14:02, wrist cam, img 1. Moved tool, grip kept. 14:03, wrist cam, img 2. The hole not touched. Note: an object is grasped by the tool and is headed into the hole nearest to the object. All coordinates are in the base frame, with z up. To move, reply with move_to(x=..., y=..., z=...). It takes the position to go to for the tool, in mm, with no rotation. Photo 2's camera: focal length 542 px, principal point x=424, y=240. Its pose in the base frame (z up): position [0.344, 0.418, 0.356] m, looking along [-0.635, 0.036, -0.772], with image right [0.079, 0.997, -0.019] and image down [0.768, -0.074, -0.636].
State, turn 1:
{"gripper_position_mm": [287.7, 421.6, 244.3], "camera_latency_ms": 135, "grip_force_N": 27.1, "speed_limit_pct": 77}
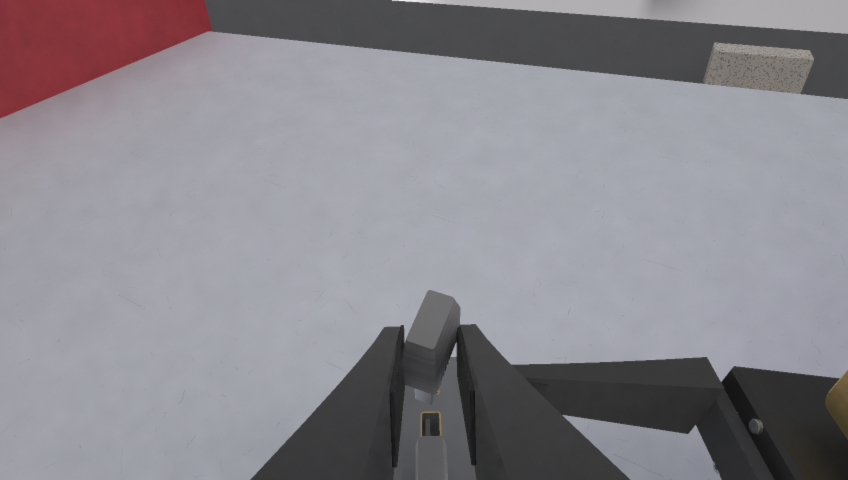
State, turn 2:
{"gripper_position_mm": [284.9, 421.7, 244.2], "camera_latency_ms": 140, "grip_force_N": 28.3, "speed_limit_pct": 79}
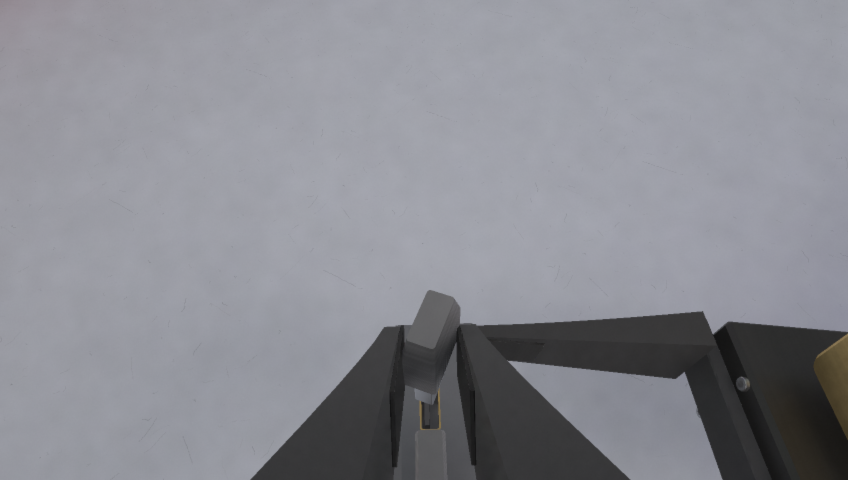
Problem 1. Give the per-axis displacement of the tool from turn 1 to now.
[-2.8, 0.1, -0.1]

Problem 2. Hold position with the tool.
move_to(x=284.9, y=421.7, z=244.2)

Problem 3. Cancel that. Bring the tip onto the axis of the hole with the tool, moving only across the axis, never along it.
move_to(x=279.9, y=420.9, z=244.2)

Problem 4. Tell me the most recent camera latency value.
140 ms
